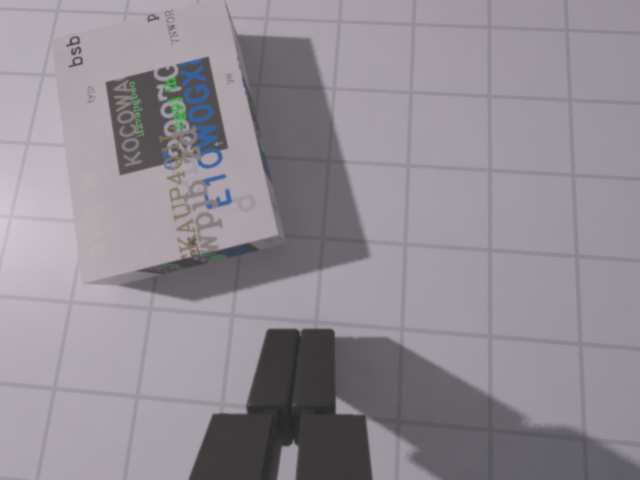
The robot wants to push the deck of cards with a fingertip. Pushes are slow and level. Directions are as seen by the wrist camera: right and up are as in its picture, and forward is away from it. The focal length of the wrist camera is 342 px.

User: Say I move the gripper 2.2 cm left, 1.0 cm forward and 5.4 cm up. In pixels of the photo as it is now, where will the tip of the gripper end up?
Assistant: (237, 179)

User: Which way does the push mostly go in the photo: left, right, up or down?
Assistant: up

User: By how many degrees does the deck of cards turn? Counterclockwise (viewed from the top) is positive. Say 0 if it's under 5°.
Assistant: 10
